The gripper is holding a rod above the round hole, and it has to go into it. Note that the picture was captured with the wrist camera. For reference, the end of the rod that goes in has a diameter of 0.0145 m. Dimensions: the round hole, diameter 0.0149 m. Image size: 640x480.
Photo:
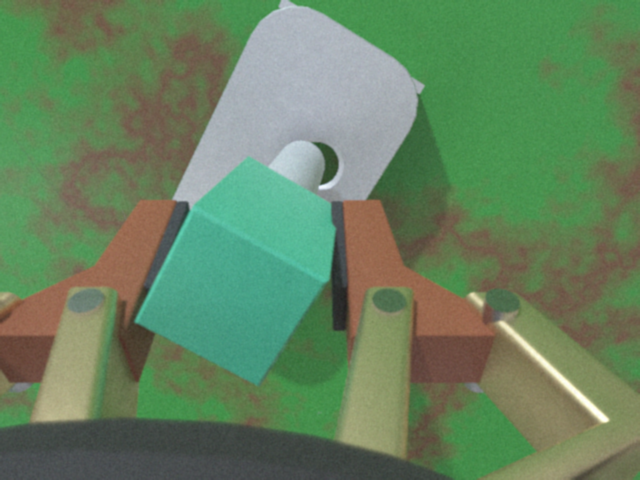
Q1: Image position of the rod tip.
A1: [301, 164]
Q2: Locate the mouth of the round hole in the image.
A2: [316, 164]
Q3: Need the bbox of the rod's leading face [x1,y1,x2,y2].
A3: [278, 140, 324, 187]
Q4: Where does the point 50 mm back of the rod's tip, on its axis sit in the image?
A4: [276, 210]
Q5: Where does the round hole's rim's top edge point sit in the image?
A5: [316, 142]
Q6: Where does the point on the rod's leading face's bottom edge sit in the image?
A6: [301, 187]
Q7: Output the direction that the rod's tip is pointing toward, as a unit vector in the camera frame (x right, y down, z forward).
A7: [0.07, -0.34, 0.94]
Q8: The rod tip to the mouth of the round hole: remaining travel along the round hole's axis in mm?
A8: Can't tell exactly when looking along the axis: probably 0 to 16 mm. A look from the side would help.
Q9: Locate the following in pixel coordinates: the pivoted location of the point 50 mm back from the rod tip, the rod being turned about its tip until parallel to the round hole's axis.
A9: [275, 210]
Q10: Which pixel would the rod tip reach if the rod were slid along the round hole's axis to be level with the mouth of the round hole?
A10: [304, 157]
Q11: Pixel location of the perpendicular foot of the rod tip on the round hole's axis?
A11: [313, 171]
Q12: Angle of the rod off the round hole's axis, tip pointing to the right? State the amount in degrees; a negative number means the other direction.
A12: -0.3
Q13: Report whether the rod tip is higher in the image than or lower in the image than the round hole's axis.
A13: higher
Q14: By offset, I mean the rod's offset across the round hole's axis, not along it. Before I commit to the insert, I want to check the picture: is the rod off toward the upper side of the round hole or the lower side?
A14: It's off toward the upper side in the picture.
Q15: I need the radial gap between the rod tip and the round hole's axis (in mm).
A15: 4.5 mm
